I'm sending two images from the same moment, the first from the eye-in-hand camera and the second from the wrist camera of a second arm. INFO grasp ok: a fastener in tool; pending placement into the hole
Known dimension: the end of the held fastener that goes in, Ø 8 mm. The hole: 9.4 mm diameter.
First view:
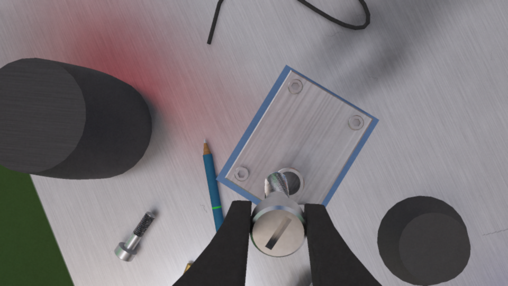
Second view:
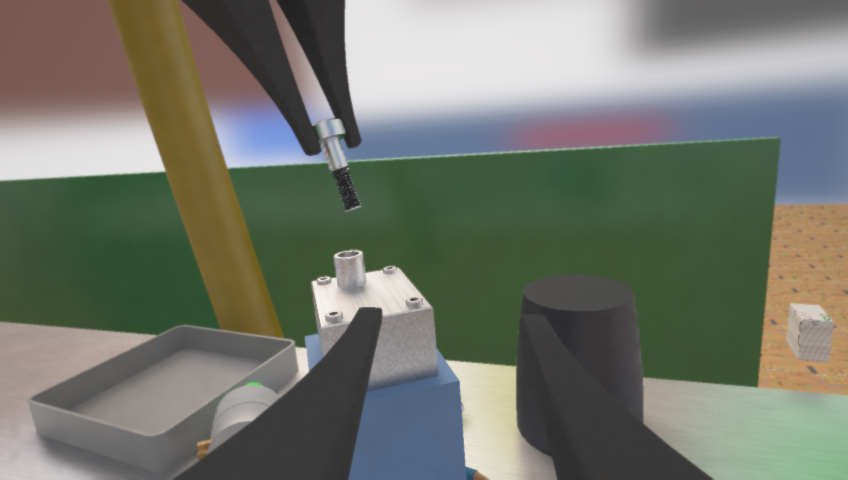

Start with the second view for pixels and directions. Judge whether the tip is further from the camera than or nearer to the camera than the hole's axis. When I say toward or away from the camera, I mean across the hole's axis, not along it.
further
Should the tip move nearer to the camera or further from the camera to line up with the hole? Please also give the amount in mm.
nearer, 1 mm
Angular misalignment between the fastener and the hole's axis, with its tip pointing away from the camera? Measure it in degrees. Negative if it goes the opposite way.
-13
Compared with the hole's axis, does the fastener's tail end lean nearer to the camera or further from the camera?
further
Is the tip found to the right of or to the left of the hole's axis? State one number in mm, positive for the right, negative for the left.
4
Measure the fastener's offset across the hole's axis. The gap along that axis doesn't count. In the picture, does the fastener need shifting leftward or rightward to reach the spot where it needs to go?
It needs shifting leftward.
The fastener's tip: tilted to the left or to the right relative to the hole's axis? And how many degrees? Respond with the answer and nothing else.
right, 12 degrees
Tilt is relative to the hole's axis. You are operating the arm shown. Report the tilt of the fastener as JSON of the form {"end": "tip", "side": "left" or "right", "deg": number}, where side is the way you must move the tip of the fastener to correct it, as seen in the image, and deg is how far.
{"end": "tip", "side": "left", "deg": 12}
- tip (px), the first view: (276, 181)
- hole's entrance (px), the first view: (288, 183)
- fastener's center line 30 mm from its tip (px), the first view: (277, 220)
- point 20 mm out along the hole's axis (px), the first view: (289, 186)
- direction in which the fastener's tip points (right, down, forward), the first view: [0.03, -0.27, 0.96]
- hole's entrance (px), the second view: (348, 254)
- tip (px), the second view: (353, 209)
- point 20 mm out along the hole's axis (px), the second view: (342, 207)
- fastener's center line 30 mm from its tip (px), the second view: (329, 141)
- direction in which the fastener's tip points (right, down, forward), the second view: [0.33, 0.94, 0.05]
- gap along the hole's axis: 19 mm
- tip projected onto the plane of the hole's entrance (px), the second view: (358, 252)
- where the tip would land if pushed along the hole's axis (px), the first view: (277, 179)
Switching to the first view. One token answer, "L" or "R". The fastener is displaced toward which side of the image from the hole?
L
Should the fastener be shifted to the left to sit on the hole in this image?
No
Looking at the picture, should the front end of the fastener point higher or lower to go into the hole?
lower
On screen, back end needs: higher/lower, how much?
Higher, 18°
